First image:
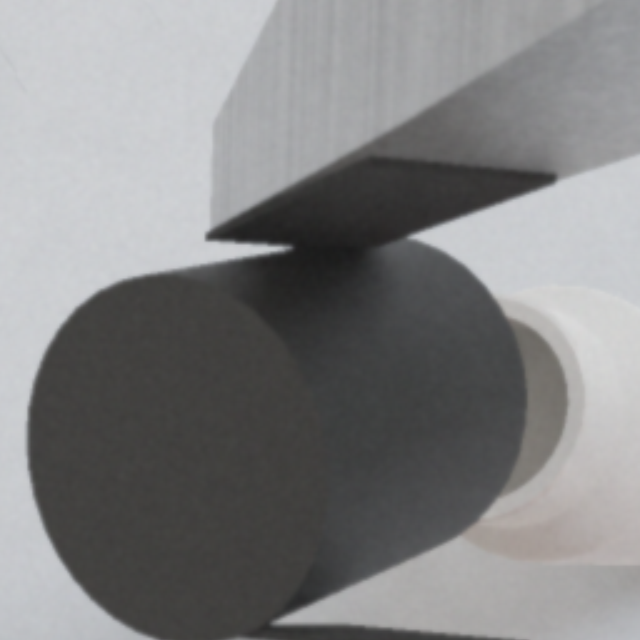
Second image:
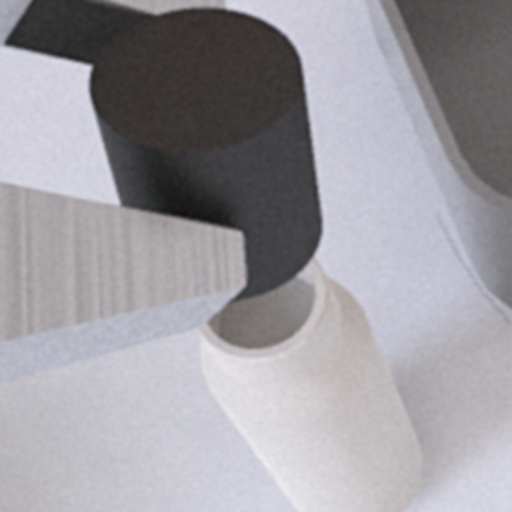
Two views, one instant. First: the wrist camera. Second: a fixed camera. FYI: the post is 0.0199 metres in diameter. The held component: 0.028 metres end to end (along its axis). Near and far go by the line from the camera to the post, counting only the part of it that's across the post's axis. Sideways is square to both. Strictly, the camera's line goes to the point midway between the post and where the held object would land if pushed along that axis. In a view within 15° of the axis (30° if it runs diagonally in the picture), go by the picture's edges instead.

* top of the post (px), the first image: [474, 409]
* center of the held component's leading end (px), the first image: [379, 400]
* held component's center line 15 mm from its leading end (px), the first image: [273, 433]
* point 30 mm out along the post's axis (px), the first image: [328, 374]
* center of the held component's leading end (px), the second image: [228, 230]
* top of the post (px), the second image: [258, 297]
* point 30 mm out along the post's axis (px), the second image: [204, 200]
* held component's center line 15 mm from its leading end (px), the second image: [212, 152]
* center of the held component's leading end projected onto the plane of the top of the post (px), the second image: [261, 291]
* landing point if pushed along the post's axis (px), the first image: [468, 419]
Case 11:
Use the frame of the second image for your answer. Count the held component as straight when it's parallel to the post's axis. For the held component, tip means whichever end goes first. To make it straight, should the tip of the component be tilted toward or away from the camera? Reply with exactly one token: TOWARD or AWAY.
AWAY
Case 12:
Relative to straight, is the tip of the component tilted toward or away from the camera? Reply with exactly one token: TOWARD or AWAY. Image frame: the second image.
TOWARD
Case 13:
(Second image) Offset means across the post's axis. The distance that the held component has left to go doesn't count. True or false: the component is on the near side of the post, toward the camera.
False
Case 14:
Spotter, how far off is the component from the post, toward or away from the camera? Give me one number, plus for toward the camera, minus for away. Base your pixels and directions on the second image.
-0.6 mm
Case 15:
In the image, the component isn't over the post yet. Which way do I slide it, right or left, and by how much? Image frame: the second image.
Left, 0.8 mm
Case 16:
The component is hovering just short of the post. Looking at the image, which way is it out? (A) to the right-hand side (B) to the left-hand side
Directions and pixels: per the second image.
A
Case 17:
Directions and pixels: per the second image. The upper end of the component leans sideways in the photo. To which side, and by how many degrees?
Right, 11°
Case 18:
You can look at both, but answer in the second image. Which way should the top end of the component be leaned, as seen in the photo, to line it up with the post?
Left
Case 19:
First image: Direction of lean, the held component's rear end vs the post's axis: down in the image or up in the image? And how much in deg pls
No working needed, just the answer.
15° down
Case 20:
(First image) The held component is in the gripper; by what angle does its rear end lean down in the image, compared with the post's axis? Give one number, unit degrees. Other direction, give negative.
15
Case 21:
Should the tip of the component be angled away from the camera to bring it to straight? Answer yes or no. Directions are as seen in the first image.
yes
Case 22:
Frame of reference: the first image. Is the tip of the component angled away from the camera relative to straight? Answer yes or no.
no
